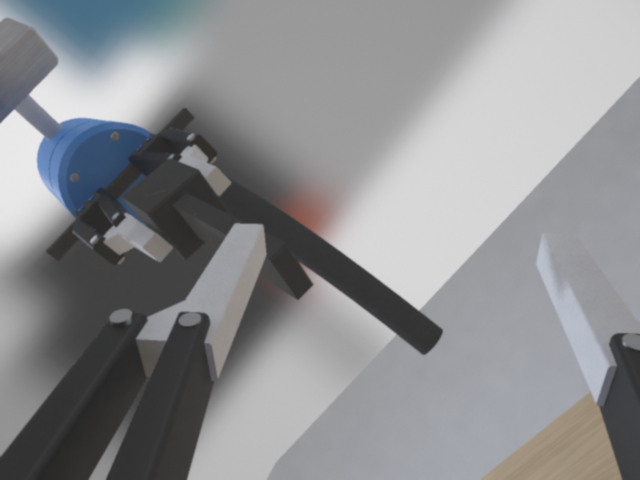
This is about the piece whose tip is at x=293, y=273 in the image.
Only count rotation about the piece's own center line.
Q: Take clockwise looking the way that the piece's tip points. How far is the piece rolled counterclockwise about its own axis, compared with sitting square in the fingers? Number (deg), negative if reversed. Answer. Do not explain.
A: +8
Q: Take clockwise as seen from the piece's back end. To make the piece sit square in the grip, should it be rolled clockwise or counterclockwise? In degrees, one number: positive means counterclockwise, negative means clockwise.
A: -8
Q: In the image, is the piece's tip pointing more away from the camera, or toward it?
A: toward
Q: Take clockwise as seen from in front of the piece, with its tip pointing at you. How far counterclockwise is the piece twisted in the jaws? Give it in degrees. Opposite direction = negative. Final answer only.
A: -8
